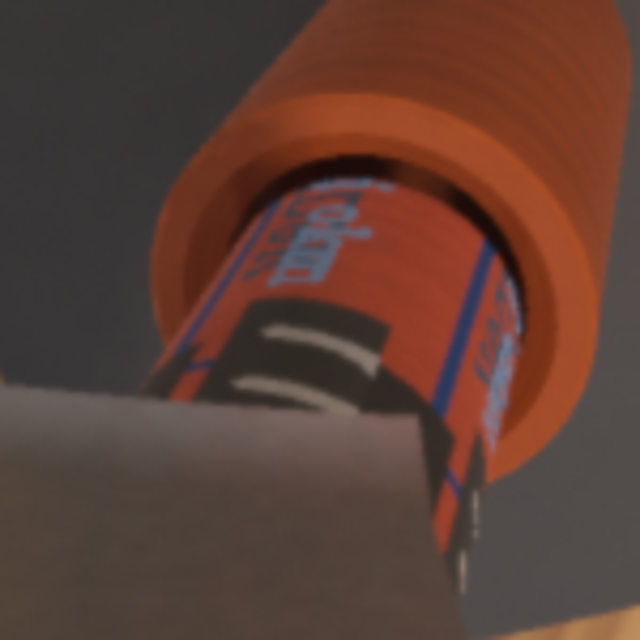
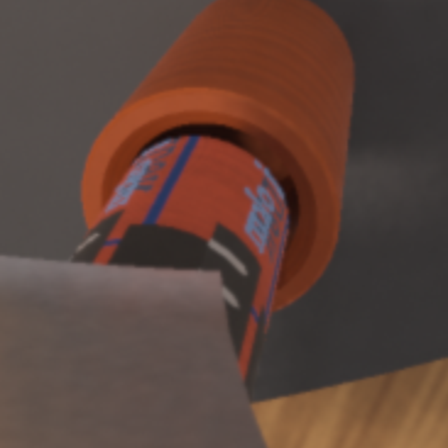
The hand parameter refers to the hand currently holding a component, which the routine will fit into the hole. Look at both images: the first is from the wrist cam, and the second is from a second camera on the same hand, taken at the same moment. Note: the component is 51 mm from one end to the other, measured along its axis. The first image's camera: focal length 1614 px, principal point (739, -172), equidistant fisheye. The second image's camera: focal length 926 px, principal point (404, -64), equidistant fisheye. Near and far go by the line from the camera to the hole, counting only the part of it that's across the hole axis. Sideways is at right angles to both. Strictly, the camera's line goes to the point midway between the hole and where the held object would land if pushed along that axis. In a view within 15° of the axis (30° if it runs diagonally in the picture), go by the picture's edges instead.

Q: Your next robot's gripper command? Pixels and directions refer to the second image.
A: It's lined up and straight, so push it straight in.
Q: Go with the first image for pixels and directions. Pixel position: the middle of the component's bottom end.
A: (372, 314)
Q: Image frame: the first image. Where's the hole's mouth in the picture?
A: (366, 312)
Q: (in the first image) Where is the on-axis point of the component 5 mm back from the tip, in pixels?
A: (351, 362)
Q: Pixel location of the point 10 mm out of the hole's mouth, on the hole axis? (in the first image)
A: (321, 414)
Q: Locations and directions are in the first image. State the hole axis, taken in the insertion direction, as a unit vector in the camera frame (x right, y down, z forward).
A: [-0.02, -0.15, 0.99]
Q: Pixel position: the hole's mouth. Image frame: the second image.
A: (207, 213)
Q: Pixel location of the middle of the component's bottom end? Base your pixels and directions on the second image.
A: (203, 214)
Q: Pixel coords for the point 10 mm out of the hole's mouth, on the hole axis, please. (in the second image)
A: (183, 271)
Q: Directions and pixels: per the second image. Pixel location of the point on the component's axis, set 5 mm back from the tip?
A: (191, 241)
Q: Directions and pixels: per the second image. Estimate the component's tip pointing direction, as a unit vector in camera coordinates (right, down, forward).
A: [-0.02, -0.15, 0.99]
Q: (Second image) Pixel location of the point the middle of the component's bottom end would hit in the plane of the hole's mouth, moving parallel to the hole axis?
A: (203, 213)
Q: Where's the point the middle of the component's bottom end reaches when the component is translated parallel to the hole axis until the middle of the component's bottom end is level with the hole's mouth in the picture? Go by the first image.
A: (372, 313)
